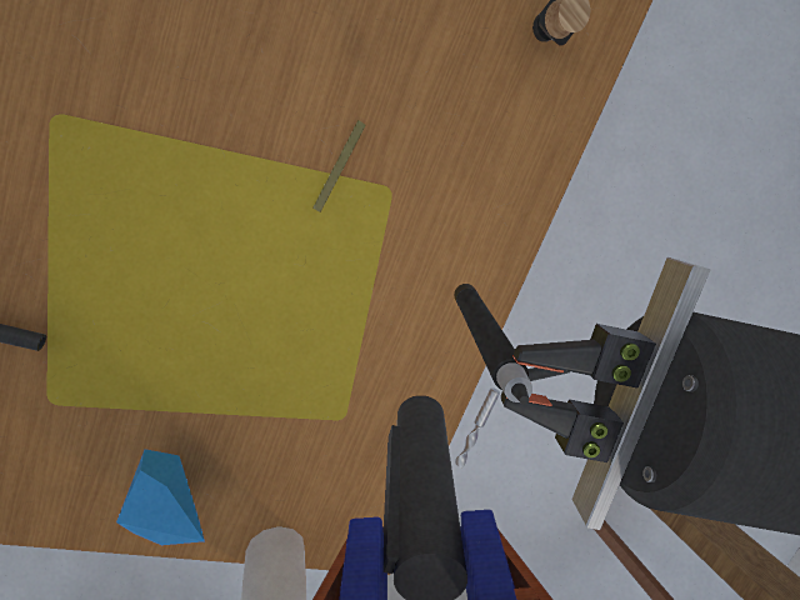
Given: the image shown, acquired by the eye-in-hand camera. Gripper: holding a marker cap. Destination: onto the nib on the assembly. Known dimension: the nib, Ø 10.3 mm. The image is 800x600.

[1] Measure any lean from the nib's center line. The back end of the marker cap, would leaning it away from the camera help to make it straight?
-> No
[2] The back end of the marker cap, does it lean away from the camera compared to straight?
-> Yes
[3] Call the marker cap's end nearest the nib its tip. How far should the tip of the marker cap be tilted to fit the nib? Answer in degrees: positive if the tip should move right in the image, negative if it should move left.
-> -2°
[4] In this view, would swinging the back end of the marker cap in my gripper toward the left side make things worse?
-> Yes
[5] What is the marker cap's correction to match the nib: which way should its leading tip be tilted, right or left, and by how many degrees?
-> Left, 2 degrees
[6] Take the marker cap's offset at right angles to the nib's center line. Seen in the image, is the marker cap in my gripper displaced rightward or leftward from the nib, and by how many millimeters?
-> Leftward, 32.3 mm
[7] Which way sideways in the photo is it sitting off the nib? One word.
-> left
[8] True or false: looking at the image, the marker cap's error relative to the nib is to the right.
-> False
